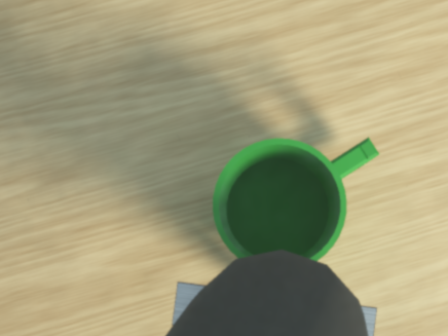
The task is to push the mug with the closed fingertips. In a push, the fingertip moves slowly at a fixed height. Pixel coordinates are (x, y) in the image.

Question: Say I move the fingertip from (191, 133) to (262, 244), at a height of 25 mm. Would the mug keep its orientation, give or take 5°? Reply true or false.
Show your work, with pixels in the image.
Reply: In the image, it goes mostly down.
The center of mass is at (286, 202).
The push's line passes left of the center of mass.
Pushing down, left of the center of mass, turns it counterclockwise.
Answer: false
